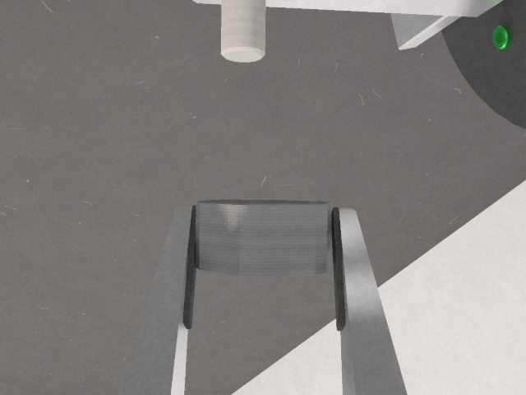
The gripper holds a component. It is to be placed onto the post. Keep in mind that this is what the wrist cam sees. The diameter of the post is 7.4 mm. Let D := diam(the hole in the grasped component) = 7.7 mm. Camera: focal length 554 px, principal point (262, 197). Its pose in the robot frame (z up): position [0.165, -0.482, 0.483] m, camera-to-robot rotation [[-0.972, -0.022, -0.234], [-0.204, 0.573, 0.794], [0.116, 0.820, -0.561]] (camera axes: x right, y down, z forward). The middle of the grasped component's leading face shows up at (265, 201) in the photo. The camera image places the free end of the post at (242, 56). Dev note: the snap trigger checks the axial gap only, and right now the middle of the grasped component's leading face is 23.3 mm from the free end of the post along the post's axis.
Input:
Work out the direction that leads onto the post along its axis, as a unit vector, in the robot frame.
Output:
[0.00, -0.54, -0.84]

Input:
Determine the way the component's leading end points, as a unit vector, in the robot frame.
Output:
[0.01, -0.59, -0.81]

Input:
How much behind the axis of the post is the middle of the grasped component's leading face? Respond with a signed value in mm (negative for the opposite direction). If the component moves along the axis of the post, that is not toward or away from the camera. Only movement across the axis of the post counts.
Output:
20.8

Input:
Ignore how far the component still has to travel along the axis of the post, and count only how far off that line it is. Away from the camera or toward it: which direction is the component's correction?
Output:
Toward the camera.

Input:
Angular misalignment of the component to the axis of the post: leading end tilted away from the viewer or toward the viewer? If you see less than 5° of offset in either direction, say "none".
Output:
none

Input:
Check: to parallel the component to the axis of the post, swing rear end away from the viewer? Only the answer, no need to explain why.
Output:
No

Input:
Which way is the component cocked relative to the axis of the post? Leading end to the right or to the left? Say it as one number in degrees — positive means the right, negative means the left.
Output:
0

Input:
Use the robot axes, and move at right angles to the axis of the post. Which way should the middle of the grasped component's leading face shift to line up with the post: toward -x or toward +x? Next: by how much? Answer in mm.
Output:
9.0 mm +x

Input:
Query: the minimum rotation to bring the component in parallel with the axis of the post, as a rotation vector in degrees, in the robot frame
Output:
[4, 1, 0]

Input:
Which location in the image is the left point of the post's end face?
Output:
(224, 56)

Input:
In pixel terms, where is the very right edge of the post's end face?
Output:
(261, 57)

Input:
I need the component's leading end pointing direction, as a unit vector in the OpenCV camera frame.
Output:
[0.01, -1.00, -0.02]

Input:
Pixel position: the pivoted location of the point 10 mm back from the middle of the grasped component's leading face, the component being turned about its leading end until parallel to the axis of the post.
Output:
(265, 251)

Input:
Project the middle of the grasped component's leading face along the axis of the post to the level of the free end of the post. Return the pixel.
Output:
(267, 87)

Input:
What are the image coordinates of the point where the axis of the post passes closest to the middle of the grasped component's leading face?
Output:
(240, 196)
